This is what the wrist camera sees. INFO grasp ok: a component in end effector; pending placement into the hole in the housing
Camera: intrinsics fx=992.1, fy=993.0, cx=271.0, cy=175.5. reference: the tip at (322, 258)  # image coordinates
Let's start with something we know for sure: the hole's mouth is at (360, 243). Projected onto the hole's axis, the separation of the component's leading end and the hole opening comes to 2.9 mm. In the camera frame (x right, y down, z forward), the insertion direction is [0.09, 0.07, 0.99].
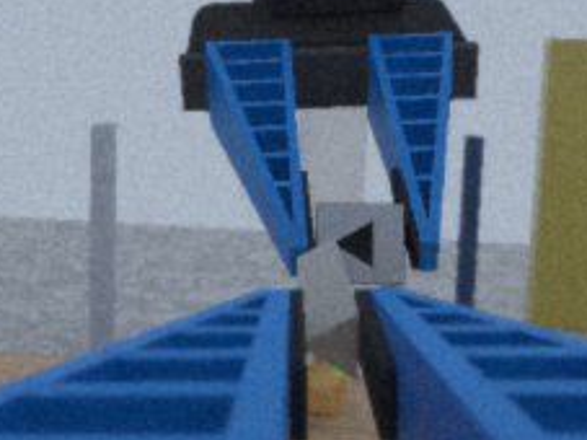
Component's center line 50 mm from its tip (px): (330, 305)
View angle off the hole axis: 0°
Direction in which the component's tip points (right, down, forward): [0.02, -0.07, 1.00]
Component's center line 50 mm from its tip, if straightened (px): (310, 262)
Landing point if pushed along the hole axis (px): (322, 258)

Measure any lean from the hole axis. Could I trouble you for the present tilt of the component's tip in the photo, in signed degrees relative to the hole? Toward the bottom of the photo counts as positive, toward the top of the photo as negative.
-8°

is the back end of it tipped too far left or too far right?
right

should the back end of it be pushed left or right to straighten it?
left

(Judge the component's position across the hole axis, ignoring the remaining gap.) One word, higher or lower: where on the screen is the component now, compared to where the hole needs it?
lower

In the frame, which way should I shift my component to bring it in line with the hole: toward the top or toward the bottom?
top
